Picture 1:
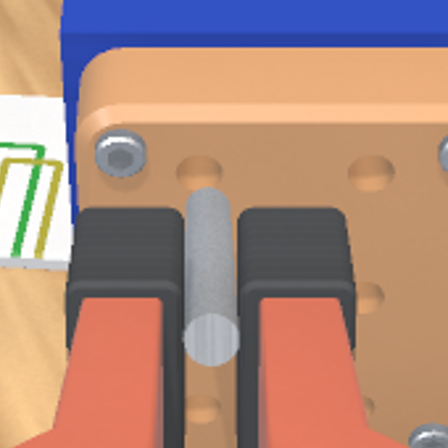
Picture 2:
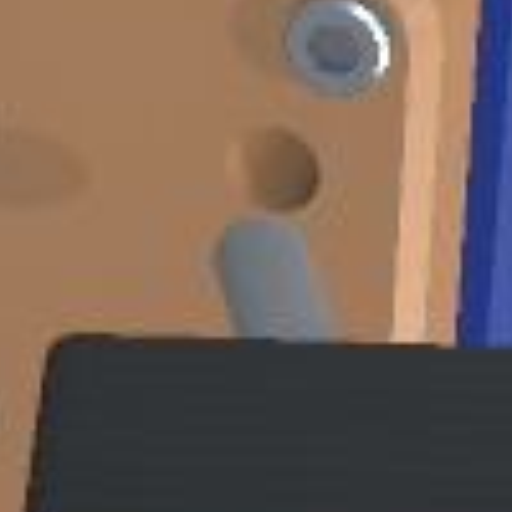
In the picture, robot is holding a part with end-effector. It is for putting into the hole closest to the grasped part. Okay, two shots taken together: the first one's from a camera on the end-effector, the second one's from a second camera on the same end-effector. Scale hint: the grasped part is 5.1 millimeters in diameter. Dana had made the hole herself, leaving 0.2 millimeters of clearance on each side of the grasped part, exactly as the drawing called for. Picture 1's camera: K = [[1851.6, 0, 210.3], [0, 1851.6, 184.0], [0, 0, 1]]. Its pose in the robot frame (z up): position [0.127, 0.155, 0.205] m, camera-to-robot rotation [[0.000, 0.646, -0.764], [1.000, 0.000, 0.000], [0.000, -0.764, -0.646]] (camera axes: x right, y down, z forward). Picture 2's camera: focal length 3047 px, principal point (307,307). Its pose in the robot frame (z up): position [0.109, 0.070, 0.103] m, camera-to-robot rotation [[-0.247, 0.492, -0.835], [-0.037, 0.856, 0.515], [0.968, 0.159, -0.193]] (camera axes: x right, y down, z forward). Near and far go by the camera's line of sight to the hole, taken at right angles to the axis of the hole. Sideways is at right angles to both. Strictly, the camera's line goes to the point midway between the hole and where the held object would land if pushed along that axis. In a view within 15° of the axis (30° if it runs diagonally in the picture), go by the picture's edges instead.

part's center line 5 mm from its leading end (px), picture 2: (273,301)
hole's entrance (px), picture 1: (199,173)
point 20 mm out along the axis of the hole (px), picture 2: (174,344)
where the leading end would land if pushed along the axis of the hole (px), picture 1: (207,164)
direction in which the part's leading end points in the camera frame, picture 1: [-0.01, -0.27, 0.96]
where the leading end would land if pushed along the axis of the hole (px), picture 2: (294,188)
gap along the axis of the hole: 7.9 mm
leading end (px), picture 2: (258,254)

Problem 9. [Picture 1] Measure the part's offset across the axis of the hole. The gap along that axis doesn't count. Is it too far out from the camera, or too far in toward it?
Too far in toward the camera, 1.3 mm.

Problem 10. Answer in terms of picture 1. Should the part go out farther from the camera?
Yes

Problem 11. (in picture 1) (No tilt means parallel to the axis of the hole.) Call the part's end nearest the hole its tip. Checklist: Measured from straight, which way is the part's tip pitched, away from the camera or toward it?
The tip is pitched 24.6° away from the camera.

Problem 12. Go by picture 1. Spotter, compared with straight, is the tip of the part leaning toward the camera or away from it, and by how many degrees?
Away from the camera, 24.6°
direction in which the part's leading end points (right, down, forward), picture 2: [-0.18, -0.52, 0.83]
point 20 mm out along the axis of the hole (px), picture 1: (198,290)
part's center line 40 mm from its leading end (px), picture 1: (211,330)
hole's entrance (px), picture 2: (272,170)
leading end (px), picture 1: (207,208)
